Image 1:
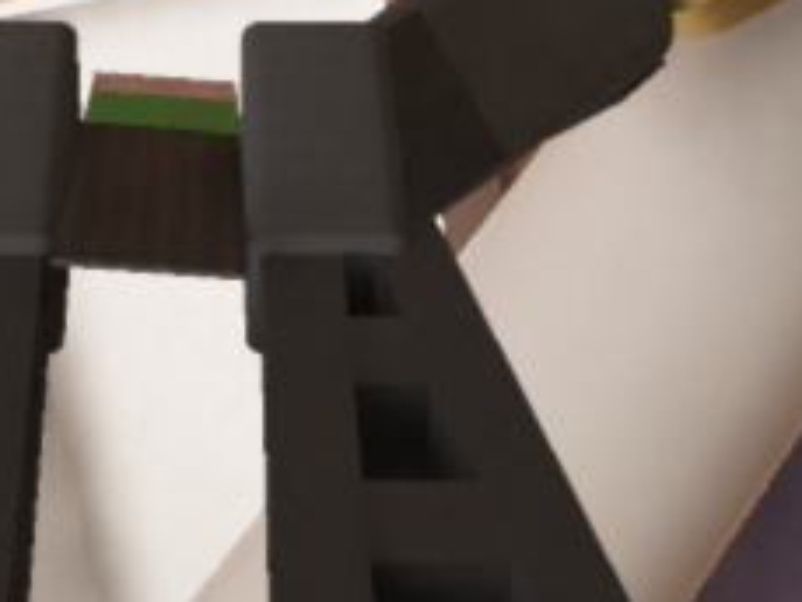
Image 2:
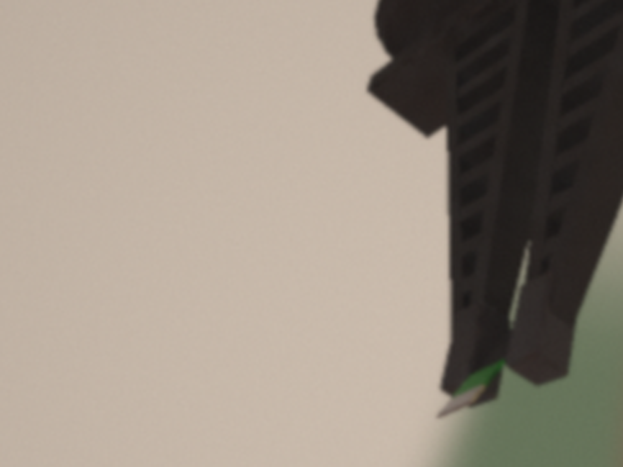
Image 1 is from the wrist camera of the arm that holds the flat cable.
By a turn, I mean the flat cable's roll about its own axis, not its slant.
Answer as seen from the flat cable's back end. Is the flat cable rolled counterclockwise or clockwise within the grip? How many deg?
clockwise, 5°

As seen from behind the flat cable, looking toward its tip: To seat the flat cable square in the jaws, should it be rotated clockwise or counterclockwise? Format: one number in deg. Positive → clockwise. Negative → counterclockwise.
-5

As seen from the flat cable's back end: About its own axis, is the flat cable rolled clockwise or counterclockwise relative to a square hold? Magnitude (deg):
clockwise, 5°

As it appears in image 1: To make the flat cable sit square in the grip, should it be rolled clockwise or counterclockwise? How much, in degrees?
counterclockwise, 5°

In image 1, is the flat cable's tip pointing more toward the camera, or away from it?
away
